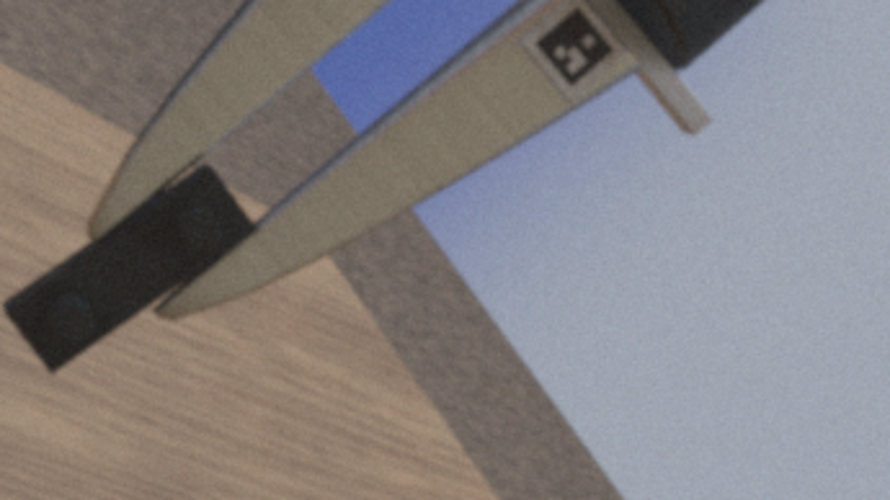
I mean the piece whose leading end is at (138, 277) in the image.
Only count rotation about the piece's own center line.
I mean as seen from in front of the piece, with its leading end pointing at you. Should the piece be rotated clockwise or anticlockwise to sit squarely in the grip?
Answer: anticlockwise
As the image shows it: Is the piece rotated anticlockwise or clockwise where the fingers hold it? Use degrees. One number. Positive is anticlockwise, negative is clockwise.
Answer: -5
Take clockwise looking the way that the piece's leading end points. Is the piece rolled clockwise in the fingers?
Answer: no
